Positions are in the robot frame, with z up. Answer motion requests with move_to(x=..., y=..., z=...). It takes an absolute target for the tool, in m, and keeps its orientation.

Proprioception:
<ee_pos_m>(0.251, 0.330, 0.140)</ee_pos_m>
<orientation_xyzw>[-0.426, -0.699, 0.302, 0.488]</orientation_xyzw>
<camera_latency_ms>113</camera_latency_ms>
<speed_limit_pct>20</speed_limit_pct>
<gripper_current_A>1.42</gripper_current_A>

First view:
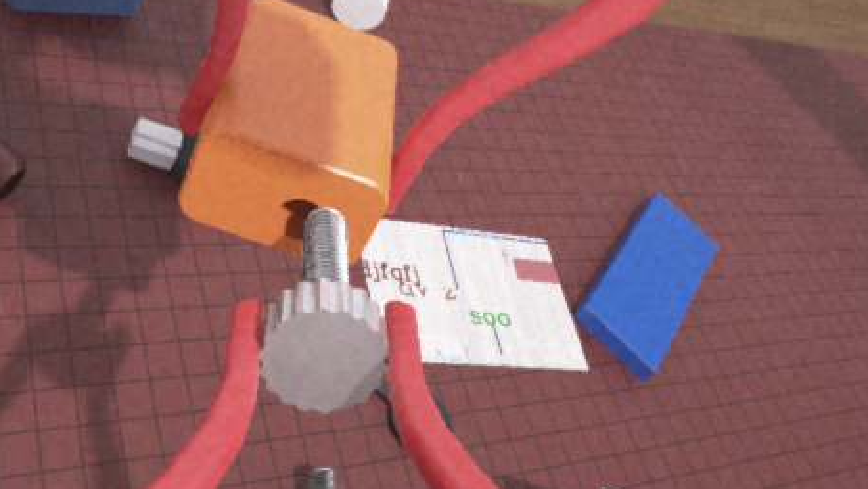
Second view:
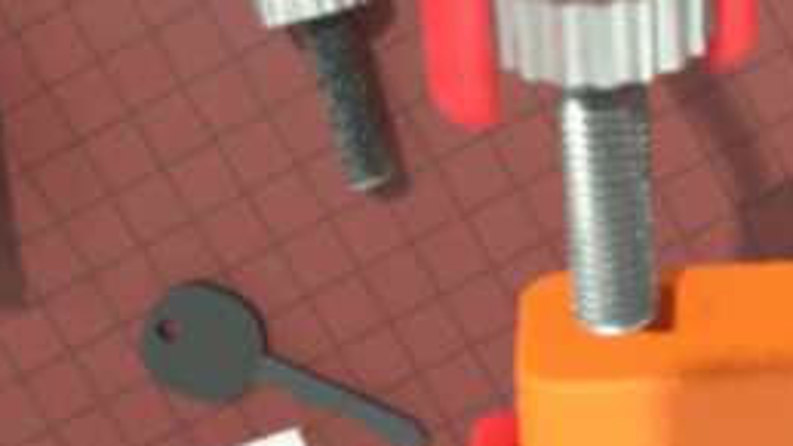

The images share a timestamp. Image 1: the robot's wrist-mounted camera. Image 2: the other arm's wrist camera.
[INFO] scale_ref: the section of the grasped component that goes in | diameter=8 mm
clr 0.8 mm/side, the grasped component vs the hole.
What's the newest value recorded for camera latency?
113 ms
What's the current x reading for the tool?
0.251
